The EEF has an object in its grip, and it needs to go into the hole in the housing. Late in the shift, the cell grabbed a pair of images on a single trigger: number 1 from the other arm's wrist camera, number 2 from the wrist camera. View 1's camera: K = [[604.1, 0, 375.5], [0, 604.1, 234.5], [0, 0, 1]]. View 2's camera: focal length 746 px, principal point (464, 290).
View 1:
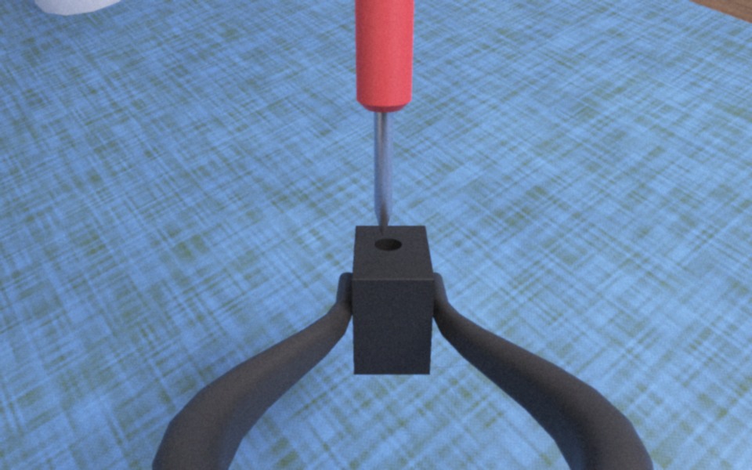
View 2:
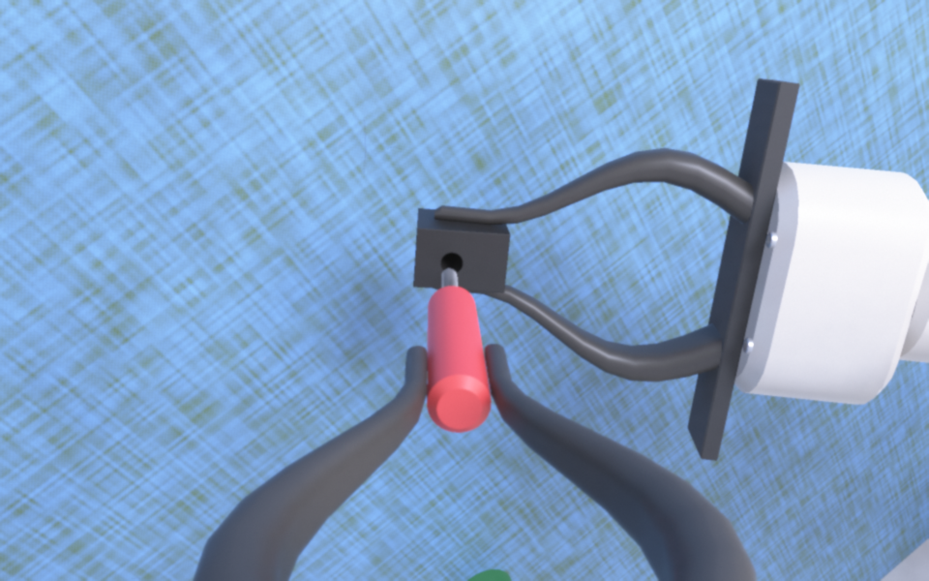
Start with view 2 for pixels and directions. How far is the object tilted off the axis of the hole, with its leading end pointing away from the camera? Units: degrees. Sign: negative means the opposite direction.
0
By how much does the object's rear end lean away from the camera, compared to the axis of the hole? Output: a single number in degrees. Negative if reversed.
0
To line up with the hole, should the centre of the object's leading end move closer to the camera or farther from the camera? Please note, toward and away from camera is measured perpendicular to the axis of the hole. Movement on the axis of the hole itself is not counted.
Closer
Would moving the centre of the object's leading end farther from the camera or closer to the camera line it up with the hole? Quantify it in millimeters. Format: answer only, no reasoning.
1.1 mm closer
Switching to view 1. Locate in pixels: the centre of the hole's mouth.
(388, 244)
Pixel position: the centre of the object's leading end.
(383, 234)
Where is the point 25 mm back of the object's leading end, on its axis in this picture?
(383, 141)
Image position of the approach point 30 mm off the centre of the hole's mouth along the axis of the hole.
(389, 131)
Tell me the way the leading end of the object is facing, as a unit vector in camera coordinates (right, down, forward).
[0.00, 0.90, 0.44]
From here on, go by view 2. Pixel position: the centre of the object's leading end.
(448, 269)
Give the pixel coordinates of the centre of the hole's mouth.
(451, 263)
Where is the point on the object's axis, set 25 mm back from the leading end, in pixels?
(450, 296)
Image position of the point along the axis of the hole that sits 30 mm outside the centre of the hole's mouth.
(454, 295)
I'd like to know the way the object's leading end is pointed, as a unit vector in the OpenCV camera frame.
[-0.04, -0.33, 0.94]
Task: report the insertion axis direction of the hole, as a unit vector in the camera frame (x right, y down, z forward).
[-0.04, -0.33, 0.94]
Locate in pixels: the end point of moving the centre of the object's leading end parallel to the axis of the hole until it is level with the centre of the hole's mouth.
(448, 267)
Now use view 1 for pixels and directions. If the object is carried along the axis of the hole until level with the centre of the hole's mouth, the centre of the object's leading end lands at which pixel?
(383, 242)
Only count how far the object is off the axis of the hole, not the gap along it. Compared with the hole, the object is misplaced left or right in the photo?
Left
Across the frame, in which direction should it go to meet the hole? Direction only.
right
